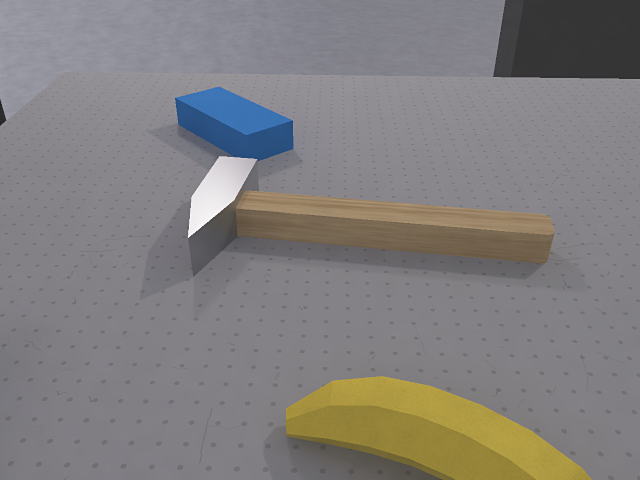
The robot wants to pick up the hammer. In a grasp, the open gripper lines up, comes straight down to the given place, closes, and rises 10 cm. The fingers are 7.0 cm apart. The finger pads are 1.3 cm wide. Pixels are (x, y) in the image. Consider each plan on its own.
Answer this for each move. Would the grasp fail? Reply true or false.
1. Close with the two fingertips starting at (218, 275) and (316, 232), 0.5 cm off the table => true
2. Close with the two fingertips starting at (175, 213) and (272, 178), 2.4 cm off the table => false
